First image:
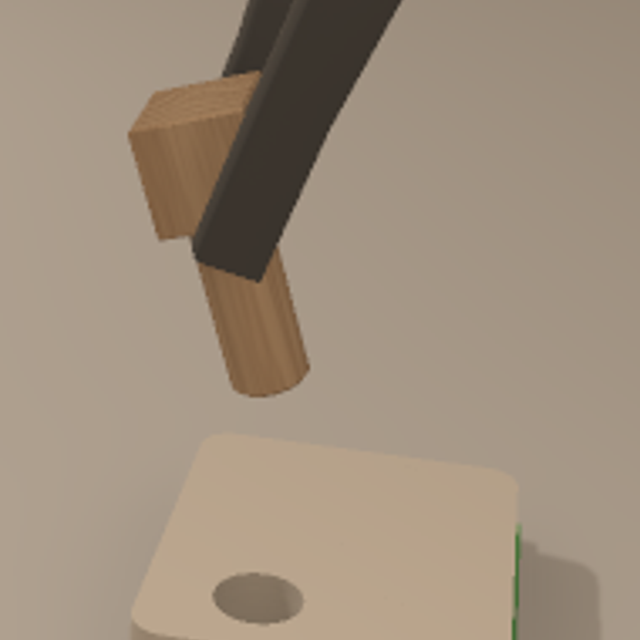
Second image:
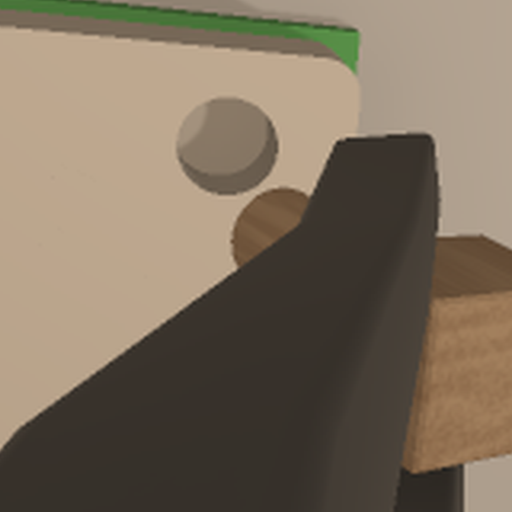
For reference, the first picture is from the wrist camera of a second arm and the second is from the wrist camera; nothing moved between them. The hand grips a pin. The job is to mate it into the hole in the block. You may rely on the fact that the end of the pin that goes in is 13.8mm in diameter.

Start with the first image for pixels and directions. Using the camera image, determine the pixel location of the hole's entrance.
(258, 598)
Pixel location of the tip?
(271, 379)
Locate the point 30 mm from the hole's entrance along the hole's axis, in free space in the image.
(269, 454)
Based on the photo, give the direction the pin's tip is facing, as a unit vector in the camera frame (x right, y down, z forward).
[0.26, 0.88, 0.40]
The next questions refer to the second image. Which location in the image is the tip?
(275, 235)
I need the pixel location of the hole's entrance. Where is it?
(228, 147)
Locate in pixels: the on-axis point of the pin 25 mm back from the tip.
(370, 296)
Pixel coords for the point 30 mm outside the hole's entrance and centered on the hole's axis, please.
(254, 207)
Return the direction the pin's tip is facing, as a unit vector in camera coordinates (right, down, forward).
[-0.58, -0.38, 0.72]
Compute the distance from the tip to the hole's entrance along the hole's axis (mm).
45.1
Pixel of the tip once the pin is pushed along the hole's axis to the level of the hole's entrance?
(231, 140)
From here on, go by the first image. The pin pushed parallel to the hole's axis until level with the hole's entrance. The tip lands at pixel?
(255, 601)
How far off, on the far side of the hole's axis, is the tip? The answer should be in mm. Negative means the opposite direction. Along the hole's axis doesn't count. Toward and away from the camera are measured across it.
-1.2
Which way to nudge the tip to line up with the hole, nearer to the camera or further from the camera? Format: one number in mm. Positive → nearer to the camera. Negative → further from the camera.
-1.2
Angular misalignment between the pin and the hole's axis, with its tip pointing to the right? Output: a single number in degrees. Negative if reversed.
17.4
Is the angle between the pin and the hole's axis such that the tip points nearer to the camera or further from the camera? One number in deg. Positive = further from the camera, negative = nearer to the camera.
1.7
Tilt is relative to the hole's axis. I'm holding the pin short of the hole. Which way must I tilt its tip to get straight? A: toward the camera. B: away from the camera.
A
